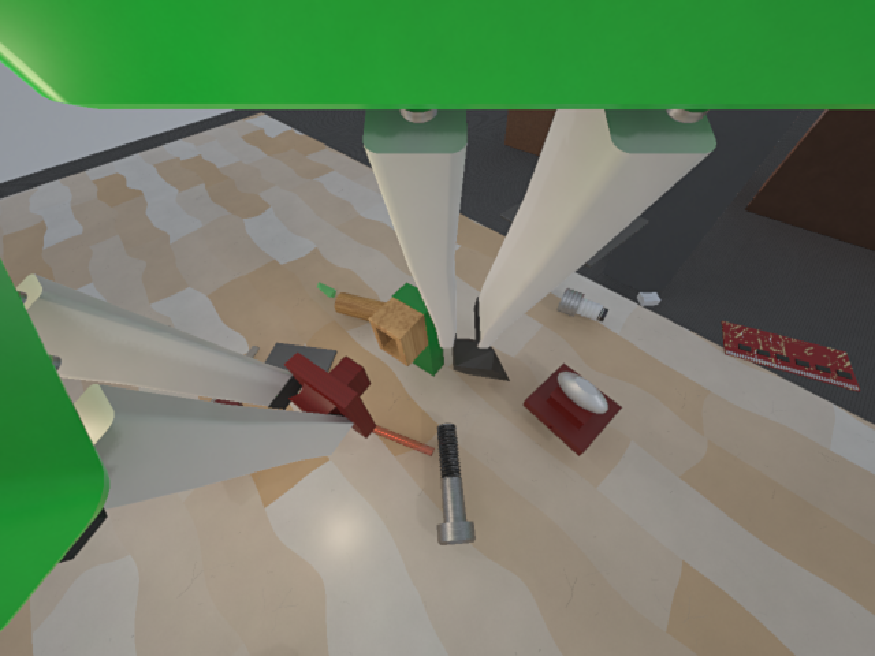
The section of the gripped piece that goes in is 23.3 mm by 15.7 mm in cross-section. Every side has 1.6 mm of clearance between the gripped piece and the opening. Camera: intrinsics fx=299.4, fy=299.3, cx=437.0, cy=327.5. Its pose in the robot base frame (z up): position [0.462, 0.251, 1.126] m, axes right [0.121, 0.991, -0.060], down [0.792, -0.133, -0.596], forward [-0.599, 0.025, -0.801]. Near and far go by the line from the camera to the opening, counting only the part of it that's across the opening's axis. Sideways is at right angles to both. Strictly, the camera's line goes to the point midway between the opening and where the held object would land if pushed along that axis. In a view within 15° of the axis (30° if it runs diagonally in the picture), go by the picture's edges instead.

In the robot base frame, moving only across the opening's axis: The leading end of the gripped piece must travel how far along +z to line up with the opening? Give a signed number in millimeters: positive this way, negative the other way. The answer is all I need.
-4
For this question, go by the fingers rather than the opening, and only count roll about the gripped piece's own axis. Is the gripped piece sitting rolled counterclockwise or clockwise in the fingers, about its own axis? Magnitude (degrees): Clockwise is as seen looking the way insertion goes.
0°
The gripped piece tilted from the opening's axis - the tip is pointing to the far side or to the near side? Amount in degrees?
Far side, 3°
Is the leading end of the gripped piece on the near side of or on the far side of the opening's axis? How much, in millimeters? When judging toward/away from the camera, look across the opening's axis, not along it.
Hard to tell from this view: probably between 15 mm to the near side and 1 mm to the near side. A closer look or another angle would help.
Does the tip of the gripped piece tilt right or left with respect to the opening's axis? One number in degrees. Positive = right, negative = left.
-2
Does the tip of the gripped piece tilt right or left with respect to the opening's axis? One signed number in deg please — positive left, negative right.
2
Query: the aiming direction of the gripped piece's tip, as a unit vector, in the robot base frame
[-0.76, 0.65, -0.02]
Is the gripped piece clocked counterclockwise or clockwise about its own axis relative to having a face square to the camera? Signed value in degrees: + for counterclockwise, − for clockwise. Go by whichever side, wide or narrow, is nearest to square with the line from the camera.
31
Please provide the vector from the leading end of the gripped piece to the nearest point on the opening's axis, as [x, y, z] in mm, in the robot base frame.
[-0.1, -0.1, -4.3]
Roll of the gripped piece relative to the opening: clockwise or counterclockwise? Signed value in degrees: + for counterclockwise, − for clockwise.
-1
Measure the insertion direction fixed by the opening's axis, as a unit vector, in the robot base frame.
[-0.72, 0.69, 0.00]
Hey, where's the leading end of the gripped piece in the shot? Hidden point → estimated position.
[359, 369]
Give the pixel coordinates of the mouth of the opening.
[388, 344]
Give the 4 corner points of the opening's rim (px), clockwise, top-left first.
[375, 327], [395, 339], [401, 360], [383, 347]
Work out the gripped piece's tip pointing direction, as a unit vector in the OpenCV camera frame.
[0.55, -0.67, 0.49]
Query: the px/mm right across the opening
1.4
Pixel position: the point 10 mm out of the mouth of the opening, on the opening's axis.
[379, 353]
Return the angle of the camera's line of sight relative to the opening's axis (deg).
72°
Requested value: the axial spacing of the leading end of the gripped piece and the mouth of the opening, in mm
28 mm
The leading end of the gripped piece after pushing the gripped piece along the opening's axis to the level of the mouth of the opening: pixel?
[387, 340]
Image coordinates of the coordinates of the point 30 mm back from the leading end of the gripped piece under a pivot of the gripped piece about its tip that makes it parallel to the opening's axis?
[324, 404]
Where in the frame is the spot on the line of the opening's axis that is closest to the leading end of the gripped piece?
[360, 372]
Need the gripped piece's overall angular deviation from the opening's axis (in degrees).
3°
